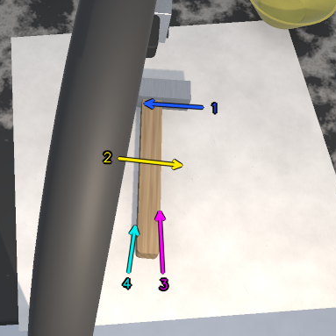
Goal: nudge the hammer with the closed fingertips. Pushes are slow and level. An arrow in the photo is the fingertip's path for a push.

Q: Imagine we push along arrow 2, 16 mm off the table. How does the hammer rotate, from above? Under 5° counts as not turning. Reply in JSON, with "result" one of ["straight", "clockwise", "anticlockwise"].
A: {"result": "anticlockwise"}
